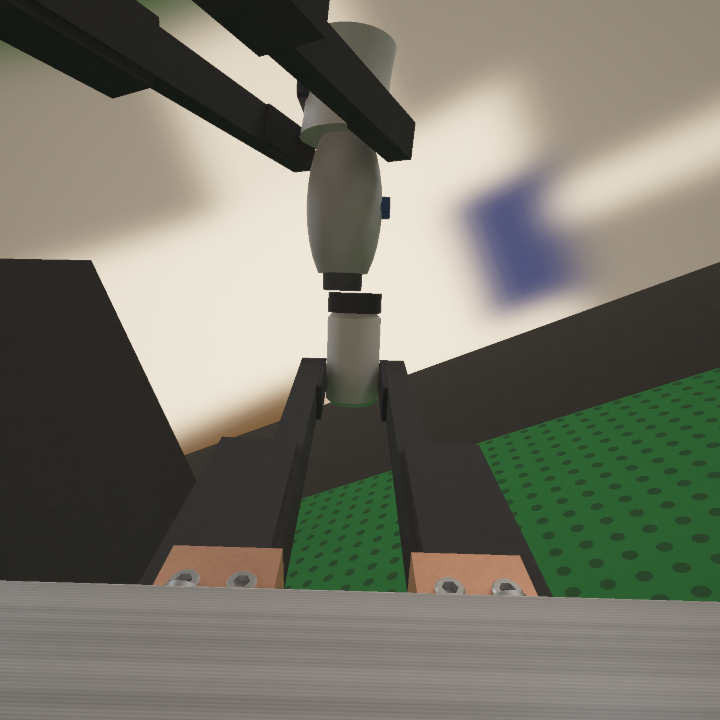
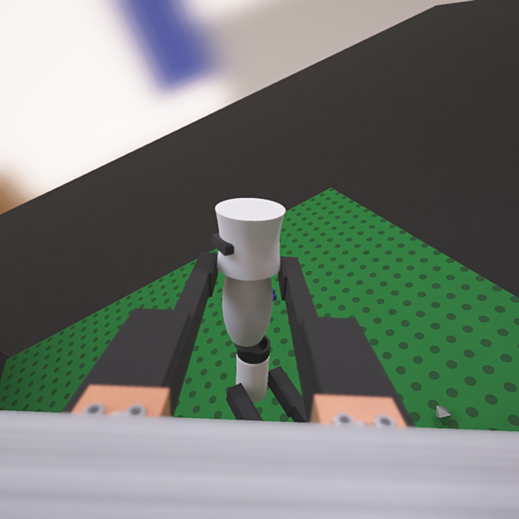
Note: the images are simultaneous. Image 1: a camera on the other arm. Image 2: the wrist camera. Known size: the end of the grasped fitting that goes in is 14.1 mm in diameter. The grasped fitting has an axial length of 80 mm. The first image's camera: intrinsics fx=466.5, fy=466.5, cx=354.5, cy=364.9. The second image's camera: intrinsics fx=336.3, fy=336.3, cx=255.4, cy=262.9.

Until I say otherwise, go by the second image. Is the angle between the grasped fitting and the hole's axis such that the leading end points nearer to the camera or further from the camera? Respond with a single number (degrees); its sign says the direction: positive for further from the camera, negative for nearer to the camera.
0

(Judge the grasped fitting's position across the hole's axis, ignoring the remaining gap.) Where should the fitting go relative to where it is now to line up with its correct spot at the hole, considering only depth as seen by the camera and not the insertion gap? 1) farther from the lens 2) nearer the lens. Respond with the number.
1

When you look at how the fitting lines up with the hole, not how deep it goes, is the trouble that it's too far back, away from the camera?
No
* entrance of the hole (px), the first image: (355, 292)
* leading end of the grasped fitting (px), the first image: (342, 290)
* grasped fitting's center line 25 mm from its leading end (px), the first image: (344, 219)
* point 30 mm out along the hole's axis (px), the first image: (357, 206)
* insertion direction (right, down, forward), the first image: [-0.03, 0.99, 0.15]
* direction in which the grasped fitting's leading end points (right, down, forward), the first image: [-0.03, 0.99, 0.15]
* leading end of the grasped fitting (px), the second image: (246, 344)
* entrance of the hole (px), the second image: (253, 342)
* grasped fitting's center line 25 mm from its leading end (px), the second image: (247, 307)
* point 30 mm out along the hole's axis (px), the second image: (255, 298)
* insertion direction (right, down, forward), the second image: [-0.04, 0.88, 0.47]
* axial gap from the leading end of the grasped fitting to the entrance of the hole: 0.6 mm
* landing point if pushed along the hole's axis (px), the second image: (246, 344)
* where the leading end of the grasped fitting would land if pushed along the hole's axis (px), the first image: (342, 292)

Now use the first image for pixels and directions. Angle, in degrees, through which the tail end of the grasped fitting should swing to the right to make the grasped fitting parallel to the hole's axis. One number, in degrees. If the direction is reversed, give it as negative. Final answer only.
0
